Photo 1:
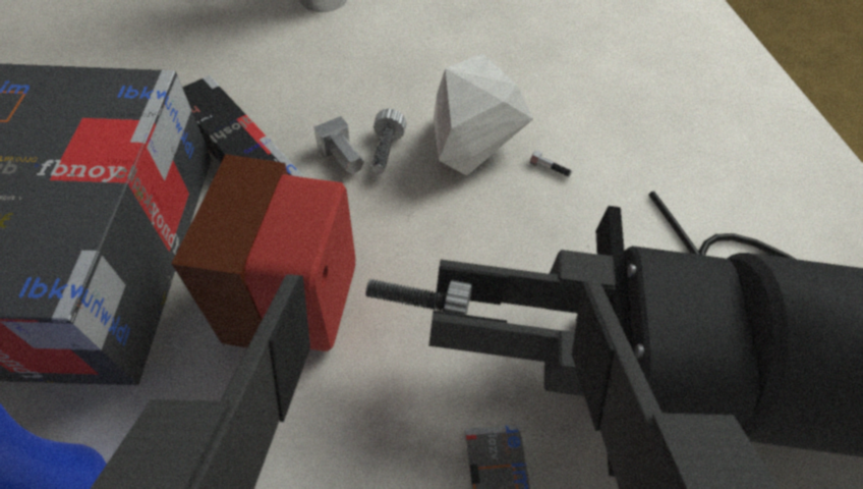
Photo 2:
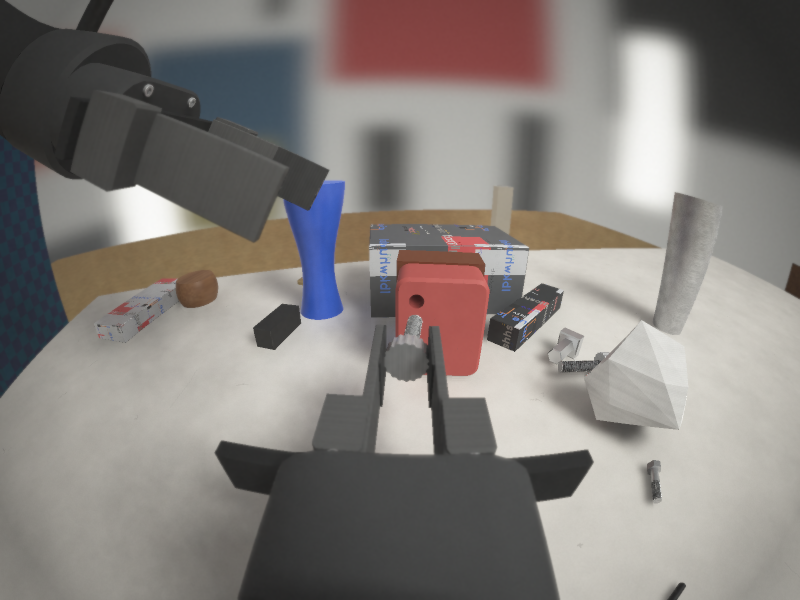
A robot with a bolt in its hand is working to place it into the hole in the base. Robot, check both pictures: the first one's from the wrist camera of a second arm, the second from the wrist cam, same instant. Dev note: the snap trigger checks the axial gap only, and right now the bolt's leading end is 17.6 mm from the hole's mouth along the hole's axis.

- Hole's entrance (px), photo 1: (324,276)
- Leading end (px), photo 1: (368,287)
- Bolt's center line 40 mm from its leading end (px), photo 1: (465,306)
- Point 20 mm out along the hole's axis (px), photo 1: (373,283)
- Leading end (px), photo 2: (415,321)
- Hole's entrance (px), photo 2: (416,301)
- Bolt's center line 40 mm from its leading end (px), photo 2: (406,362)
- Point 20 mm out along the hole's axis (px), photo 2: (415,317)
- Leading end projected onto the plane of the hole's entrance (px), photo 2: (415,306)
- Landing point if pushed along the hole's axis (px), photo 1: (325,281)

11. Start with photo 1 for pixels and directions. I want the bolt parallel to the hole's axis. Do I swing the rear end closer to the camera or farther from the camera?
Farther

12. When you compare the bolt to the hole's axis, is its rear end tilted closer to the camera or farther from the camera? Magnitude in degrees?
Closer, 4 degrees

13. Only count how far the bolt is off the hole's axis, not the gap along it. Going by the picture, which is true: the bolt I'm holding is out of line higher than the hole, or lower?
lower

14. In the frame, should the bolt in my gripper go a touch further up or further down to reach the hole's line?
up

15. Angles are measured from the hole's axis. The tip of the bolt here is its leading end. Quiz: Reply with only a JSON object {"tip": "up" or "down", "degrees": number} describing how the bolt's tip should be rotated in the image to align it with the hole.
{"tip": "down", "degrees": 2}

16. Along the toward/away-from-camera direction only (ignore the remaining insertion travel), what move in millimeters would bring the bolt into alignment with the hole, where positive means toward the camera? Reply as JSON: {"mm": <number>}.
{"mm": 2.7}

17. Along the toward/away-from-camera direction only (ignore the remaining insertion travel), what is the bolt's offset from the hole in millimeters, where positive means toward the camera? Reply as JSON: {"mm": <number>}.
{"mm": -2.7}
